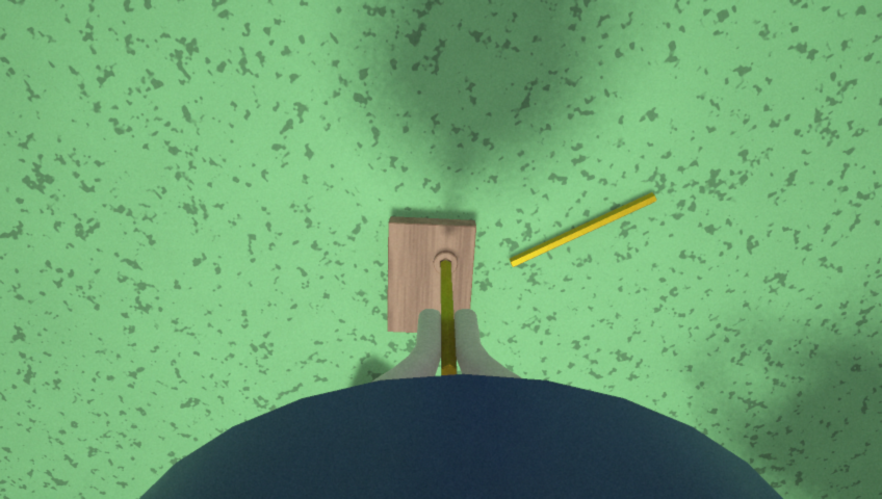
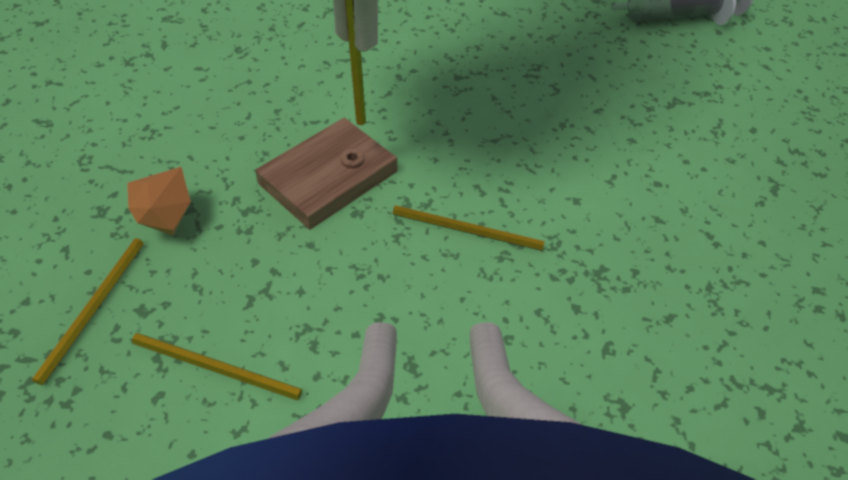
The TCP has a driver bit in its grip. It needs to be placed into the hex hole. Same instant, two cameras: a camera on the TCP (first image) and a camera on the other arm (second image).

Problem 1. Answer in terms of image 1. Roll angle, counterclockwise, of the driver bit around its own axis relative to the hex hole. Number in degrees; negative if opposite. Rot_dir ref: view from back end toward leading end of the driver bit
3
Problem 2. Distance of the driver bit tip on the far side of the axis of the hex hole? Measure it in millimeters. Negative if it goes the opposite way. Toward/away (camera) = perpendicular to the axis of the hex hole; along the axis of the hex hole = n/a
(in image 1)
-5.6
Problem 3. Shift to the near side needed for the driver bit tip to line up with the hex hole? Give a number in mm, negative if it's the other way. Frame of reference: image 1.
-5.6
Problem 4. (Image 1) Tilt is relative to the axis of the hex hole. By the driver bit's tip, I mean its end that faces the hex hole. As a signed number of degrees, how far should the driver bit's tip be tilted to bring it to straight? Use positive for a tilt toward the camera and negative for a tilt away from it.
-3°
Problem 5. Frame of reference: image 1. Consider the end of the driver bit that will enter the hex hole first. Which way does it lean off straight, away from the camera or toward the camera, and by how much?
Toward the camera, 3°
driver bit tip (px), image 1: [445, 264]
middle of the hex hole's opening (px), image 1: [445, 264]
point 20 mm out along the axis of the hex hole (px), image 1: [446, 285]
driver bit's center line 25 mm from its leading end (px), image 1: [446, 298]
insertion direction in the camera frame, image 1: [0.00, -0.34, 0.94]
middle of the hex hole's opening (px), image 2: [352, 156]
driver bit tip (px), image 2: [361, 122]
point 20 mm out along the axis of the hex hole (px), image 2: [350, 119]
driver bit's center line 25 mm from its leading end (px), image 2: [357, 73]
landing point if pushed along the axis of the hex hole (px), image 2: [361, 149]
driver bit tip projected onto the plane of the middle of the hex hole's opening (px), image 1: [445, 250]
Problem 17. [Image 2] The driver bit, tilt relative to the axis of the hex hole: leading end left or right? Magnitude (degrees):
2° right
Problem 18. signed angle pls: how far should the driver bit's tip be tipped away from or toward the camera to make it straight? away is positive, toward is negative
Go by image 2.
-2°
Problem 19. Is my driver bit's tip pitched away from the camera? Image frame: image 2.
Yes.
